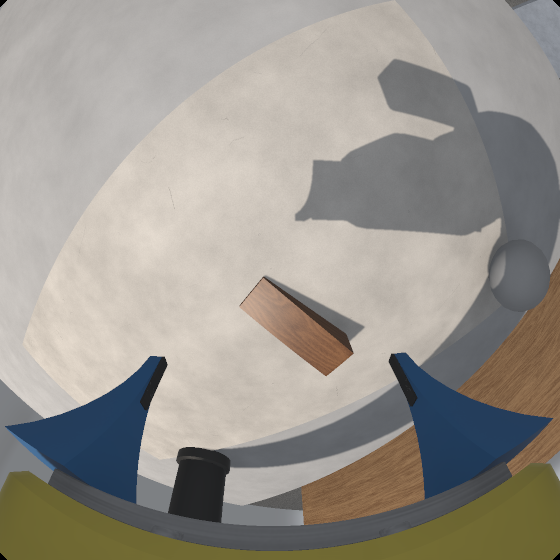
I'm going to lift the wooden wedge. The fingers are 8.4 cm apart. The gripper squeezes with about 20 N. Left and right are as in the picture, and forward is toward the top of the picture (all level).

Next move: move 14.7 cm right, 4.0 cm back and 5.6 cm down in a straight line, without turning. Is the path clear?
Yes.
